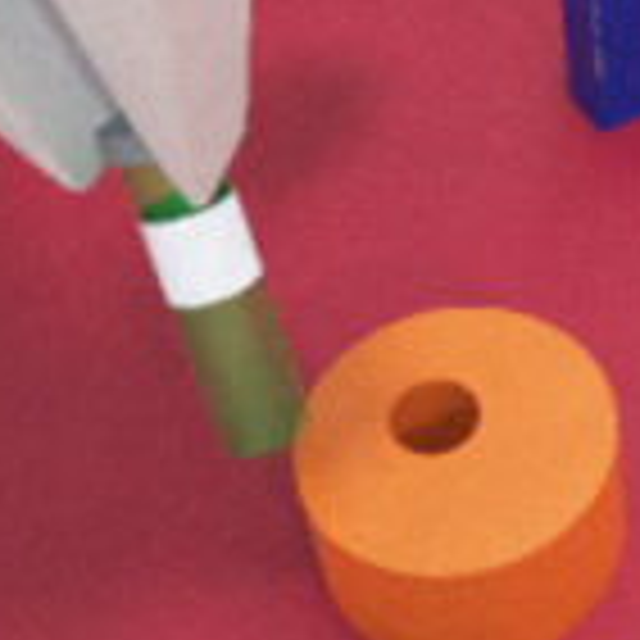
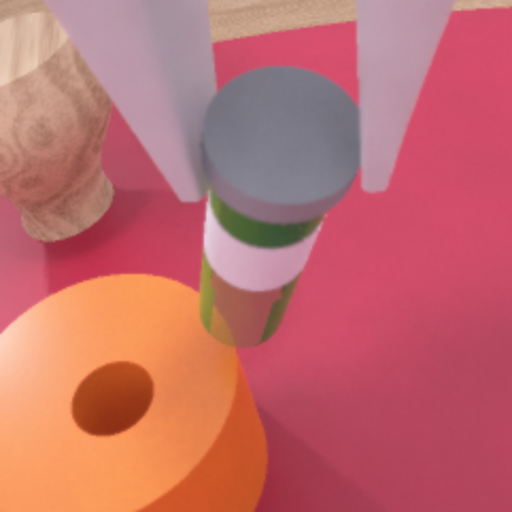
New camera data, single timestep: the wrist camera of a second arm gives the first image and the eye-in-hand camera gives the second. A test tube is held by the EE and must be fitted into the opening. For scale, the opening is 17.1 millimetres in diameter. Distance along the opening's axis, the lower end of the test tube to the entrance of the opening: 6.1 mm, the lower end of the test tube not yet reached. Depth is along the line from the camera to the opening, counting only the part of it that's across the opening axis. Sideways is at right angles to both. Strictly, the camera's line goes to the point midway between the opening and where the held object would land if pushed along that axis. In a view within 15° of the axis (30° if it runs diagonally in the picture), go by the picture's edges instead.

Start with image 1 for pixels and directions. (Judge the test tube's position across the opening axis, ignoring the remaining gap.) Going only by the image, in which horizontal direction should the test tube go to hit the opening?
Rightward

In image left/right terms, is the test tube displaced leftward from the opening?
Yes

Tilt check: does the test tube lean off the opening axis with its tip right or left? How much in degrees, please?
right, 4°

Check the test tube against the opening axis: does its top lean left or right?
left

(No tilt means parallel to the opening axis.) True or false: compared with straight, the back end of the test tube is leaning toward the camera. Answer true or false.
false

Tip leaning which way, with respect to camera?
Toward the camera.
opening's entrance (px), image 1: (434, 416)
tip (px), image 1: (268, 435)
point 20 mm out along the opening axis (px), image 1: (420, 348)
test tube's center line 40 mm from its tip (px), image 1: (197, 234)
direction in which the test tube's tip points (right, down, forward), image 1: [0.23, 0.92, 0.33]
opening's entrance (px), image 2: (112, 397)
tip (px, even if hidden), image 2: (241, 308)
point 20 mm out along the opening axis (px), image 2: (74, 333)
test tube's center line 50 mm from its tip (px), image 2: (272, 180)
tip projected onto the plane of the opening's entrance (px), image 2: (247, 328)
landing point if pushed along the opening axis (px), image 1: (275, 455)

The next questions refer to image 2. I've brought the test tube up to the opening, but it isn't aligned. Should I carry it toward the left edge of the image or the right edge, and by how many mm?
The left edge, 29 mm

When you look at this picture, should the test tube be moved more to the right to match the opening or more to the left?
left
